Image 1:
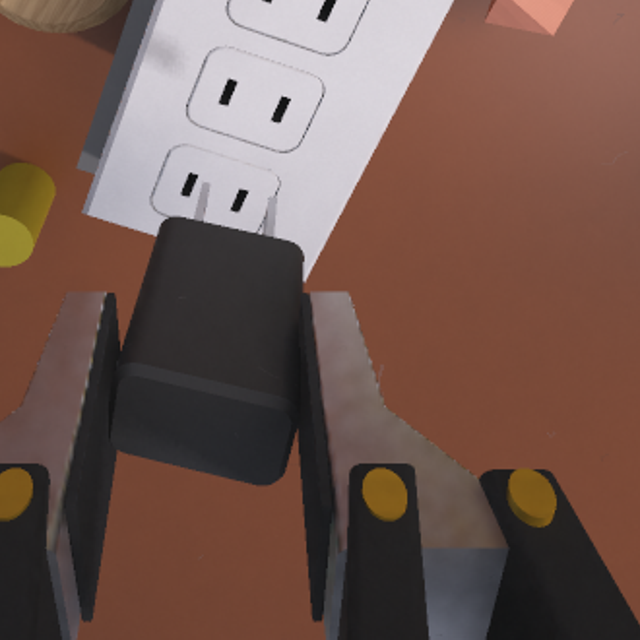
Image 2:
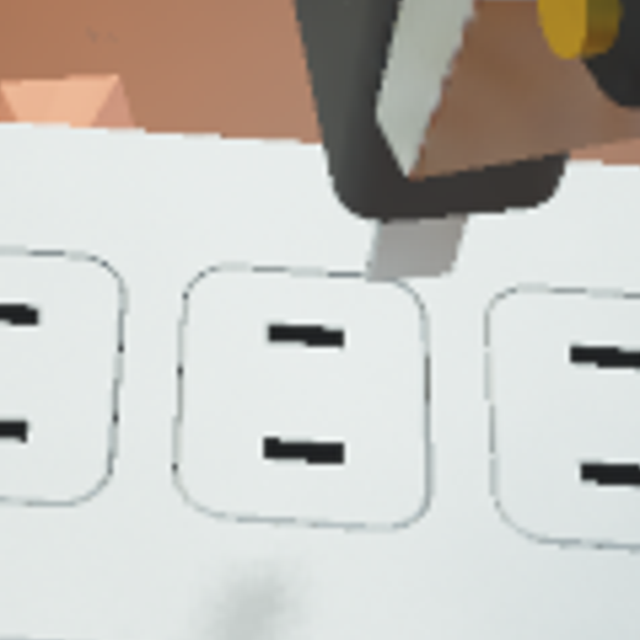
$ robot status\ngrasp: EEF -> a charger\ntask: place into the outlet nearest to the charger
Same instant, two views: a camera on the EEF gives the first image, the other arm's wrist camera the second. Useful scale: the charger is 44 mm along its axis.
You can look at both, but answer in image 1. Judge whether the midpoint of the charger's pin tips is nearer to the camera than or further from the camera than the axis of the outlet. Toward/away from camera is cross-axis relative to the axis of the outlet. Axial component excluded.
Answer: Further

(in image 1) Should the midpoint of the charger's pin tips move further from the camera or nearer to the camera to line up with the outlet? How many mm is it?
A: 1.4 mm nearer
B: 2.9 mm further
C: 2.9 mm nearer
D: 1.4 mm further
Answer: C

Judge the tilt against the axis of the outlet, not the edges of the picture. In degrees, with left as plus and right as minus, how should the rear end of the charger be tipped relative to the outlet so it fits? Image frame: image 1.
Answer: -4°

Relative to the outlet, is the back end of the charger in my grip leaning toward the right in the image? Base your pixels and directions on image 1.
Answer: No

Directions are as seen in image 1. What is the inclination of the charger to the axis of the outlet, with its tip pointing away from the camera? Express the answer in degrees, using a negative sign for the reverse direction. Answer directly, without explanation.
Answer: 3

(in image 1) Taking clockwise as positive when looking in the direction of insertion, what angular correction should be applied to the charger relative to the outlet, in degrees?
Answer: 10°

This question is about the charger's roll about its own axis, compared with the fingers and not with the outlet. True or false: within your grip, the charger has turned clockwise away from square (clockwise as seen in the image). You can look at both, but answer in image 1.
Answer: True

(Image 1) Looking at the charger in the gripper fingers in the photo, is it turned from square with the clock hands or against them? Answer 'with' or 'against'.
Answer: with
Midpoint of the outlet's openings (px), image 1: (254,101)
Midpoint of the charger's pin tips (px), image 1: (237,202)
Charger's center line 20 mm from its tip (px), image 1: (223,284)
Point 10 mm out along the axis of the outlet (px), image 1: (253,128)
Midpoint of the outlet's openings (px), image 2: (303,392)
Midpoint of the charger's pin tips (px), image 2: (393,204)
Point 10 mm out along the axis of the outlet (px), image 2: (317,326)
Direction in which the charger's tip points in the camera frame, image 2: [0.01, 0.49, 0.87]
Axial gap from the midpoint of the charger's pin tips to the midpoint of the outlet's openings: 28.8 mm
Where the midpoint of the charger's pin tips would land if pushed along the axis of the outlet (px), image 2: (344,409)
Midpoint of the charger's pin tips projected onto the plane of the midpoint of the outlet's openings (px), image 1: (242,111)

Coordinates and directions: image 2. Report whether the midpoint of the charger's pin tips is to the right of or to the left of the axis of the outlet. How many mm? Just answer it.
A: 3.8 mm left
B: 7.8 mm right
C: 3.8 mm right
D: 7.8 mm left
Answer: C

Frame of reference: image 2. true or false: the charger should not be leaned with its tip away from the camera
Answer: true
